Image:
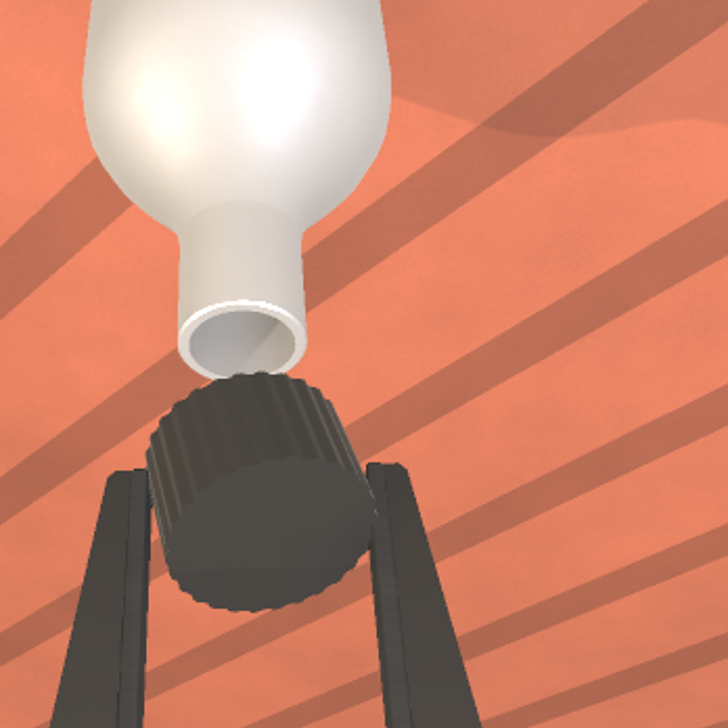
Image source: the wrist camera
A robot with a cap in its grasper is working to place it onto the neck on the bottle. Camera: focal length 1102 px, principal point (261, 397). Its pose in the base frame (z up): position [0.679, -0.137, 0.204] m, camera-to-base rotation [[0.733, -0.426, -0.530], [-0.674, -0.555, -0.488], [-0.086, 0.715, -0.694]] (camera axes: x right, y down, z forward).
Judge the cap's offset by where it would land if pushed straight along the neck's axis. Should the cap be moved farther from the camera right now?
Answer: Yes

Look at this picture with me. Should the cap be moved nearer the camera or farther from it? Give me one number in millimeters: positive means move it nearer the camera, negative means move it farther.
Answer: -6 mm

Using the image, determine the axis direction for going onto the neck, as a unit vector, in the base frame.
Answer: [0.01, 0.17, -0.99]

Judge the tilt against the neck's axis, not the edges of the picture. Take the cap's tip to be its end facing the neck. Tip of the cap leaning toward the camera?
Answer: No

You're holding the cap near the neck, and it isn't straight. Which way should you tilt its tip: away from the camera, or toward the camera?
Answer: toward

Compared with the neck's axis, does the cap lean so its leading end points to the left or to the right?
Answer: left

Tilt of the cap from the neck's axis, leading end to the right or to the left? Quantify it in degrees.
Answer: 11.8 degrees left

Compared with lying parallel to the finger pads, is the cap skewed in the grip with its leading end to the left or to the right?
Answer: left

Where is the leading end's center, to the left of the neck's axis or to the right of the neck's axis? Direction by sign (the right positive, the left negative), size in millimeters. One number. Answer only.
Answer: 0

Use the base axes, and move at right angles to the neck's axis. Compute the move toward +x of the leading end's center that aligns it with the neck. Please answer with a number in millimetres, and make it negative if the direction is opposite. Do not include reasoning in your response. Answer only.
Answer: -4
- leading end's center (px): (244, 451)
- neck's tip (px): (242, 345)
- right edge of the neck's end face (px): (307, 344)
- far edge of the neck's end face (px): (243, 385)
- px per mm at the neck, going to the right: 7.8
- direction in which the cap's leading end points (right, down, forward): [-0.23, -0.62, 0.75]
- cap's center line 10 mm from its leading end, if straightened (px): (245, 528)
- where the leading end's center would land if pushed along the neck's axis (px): (241, 315)
